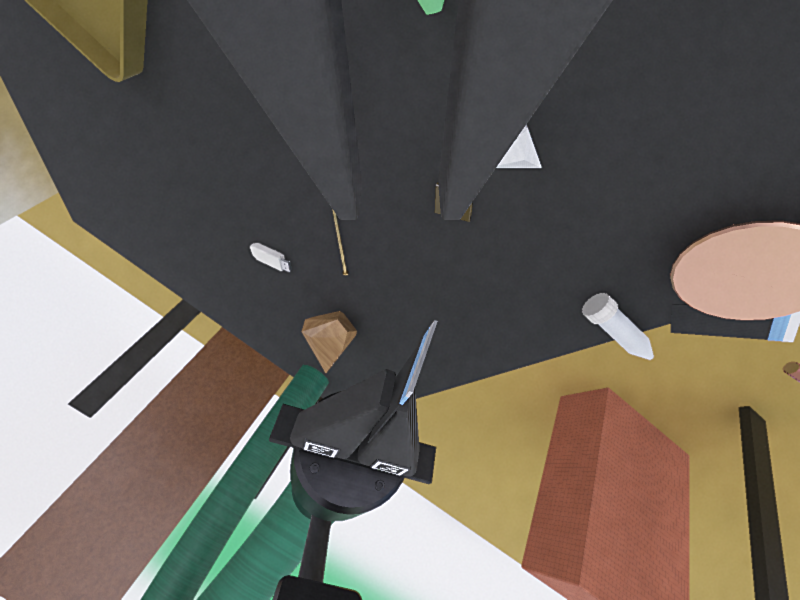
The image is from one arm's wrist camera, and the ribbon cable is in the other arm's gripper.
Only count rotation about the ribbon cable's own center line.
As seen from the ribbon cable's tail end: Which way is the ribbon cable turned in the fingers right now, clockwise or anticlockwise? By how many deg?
9° anticlockwise

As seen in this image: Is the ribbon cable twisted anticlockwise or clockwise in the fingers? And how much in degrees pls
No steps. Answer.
9° clockwise
